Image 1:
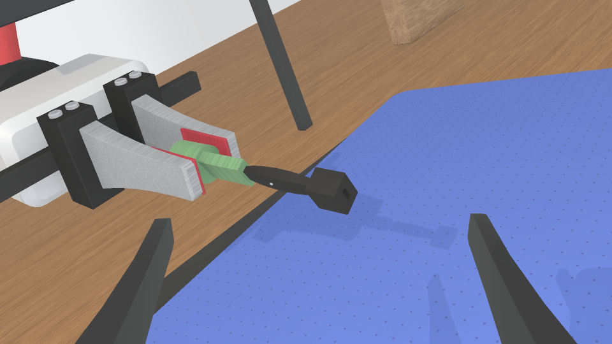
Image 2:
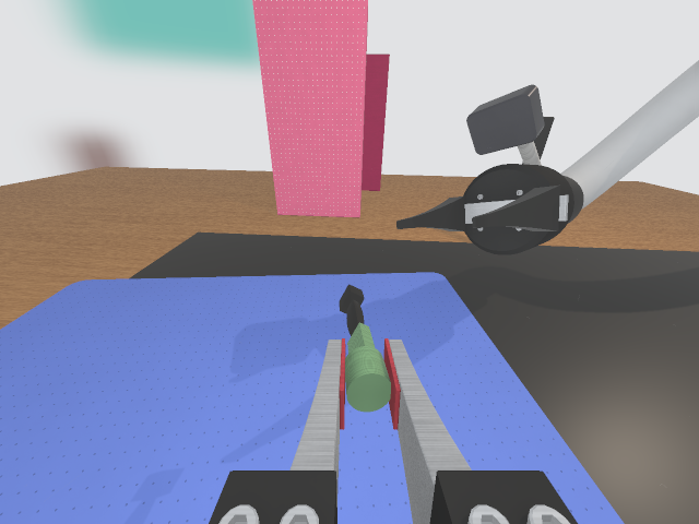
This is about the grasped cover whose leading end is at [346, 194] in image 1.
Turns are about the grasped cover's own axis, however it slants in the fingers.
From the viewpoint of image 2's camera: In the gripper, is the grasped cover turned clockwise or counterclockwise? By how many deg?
28 degrees clockwise
